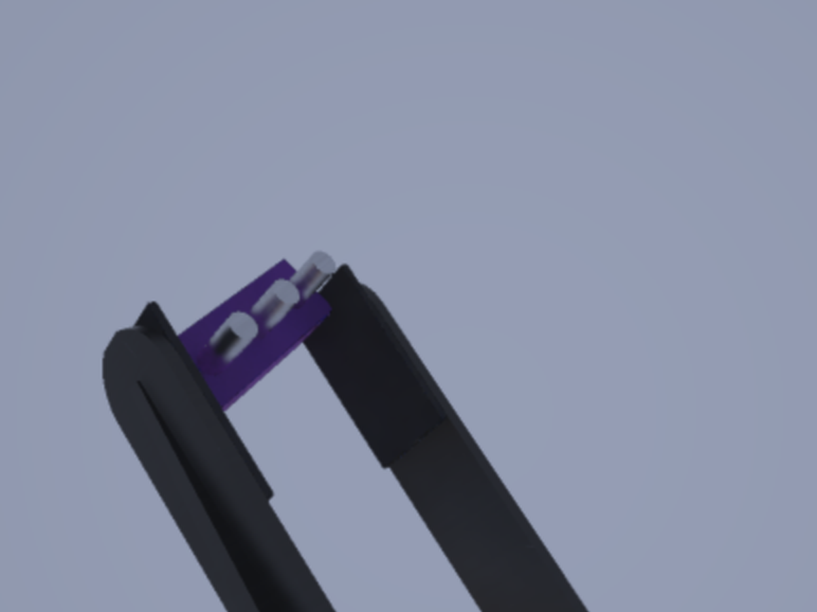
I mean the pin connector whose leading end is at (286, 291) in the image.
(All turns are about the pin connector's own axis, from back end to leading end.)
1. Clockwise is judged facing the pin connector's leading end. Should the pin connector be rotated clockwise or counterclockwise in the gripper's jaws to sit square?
clockwise

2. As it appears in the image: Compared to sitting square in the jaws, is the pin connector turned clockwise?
no

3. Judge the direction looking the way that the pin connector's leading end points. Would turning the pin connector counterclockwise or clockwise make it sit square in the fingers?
counterclockwise

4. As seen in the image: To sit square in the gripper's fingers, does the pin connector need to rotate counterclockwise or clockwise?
clockwise
